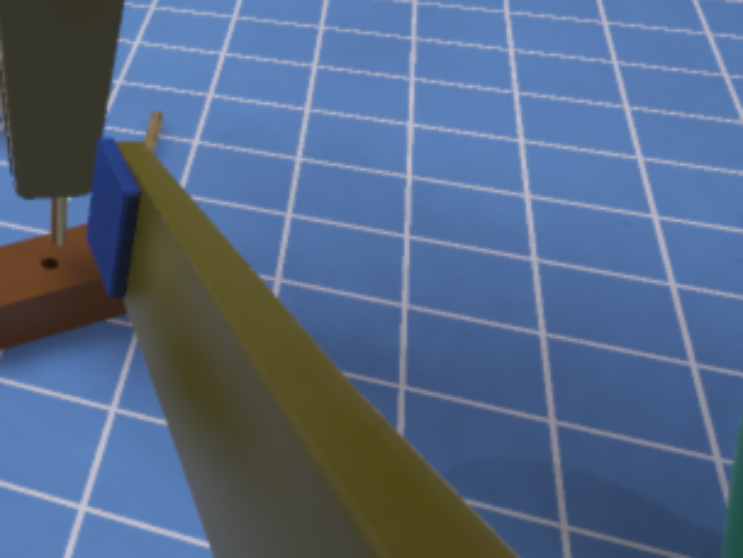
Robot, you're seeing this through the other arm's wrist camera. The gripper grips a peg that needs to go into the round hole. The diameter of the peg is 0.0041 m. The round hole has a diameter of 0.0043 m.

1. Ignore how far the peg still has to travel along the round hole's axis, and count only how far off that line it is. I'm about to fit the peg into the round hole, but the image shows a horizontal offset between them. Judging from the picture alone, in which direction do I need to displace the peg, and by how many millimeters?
Left, 2 mm.

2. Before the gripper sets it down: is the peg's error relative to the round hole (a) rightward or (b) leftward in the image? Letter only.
a
